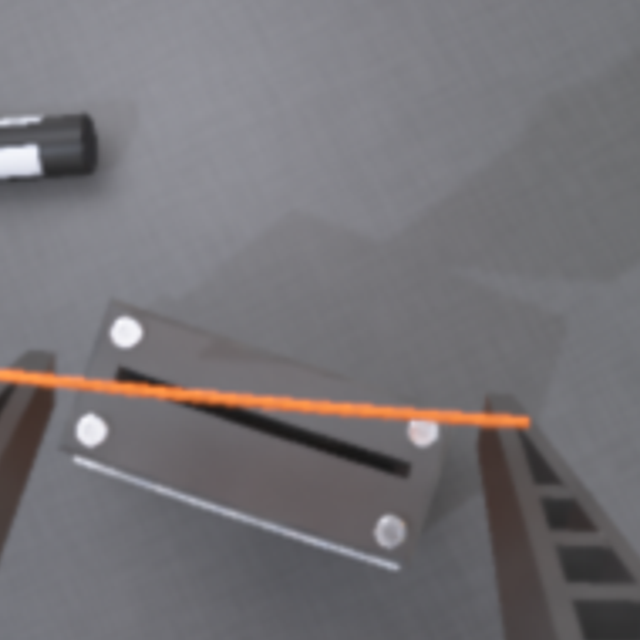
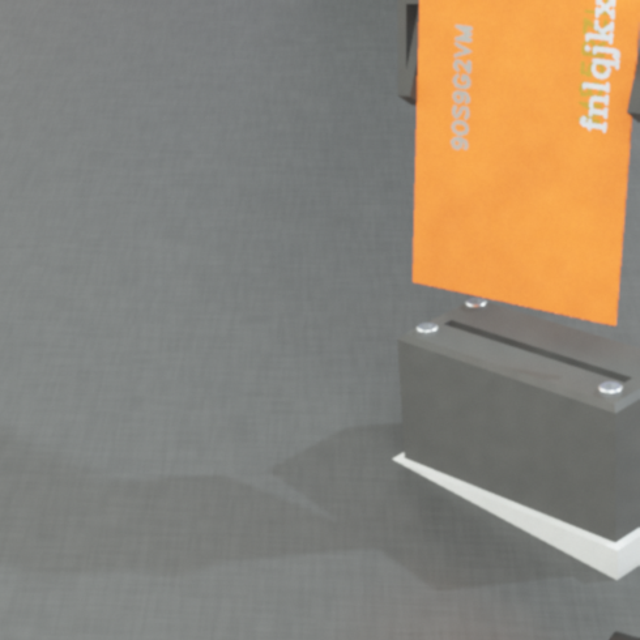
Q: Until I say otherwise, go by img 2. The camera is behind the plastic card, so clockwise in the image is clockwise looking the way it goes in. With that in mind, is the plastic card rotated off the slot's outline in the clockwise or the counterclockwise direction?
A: It's rotated off in the counterclockwise direction.
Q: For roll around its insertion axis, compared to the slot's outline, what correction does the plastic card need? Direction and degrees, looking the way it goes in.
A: Clockwise 13°
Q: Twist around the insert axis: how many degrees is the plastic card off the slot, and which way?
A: 13°, counterclockwise
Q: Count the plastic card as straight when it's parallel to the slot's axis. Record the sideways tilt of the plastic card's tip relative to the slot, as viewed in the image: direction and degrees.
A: Left, 4°
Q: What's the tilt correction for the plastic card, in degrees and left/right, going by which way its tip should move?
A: 4° right
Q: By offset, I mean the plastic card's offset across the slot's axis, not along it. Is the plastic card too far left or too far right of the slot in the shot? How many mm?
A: Left, 5.2 mm
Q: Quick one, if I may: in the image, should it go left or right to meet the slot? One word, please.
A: right
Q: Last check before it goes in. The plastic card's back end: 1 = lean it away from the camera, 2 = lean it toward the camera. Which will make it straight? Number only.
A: 2
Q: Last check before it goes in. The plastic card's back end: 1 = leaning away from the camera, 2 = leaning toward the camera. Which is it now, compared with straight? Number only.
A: 1
